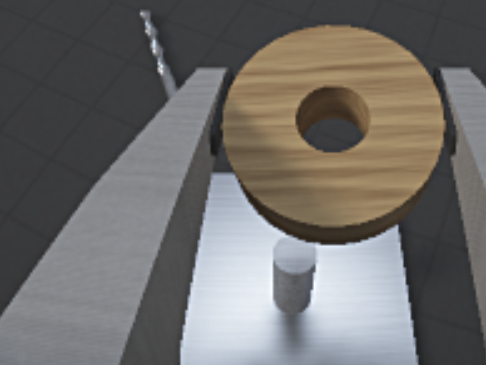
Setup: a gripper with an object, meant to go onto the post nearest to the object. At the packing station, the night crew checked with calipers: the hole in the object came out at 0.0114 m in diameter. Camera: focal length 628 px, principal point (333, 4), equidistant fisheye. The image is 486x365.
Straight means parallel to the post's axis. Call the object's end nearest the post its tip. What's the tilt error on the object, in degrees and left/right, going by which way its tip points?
4° right

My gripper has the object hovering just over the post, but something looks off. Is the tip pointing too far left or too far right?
Too far right.

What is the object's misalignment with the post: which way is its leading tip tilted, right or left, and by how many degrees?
Right, 4 degrees

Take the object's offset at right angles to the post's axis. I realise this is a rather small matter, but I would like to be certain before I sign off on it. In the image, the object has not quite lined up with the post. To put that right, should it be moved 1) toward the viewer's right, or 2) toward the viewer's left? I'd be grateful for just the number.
2

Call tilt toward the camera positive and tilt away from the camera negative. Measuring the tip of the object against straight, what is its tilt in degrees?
-13°
